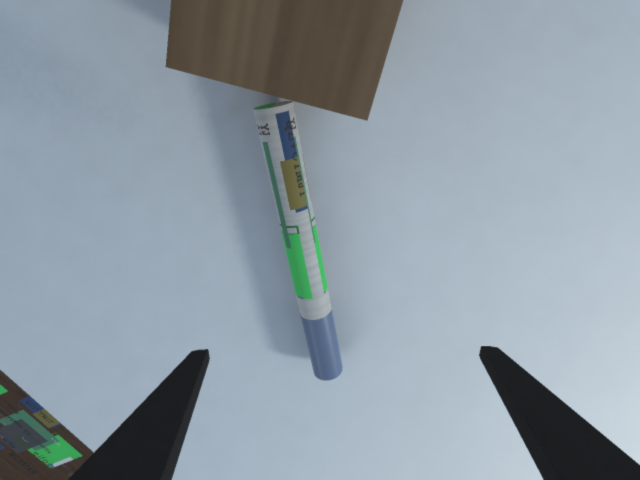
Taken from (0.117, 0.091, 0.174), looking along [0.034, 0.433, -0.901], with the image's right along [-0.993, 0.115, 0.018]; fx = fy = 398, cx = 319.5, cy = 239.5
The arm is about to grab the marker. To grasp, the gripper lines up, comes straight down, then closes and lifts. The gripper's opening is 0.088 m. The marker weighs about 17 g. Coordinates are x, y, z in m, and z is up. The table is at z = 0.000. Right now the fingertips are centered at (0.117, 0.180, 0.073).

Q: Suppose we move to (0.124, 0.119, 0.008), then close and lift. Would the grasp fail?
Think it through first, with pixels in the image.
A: Open fingertips: (196, 128) and (412, 127)
Their height above the table: 0.008 m
Way in: clear.
The fingers overlap it by 0.008 m from their tips.
Width at the pads: 0.015 m
Once gripped, the pads press on it head-on.
Weight: about 17 g
Center of mass: (305, 259), 0.061 m horizontally from the middle of where it's gripped
The pads can hold that.
Answer: No.

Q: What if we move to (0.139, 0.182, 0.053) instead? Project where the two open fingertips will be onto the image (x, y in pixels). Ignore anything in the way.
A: (165, 327) and (400, 325)

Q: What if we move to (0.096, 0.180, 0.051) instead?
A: (280, 307) and (516, 304)

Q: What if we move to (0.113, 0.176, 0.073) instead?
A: (219, 342) and (494, 339)

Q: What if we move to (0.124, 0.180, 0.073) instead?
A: (188, 356) and (458, 352)

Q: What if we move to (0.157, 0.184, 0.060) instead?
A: (112, 348) and (356, 345)

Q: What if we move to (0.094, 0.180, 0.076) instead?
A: (279, 353) and (557, 350)
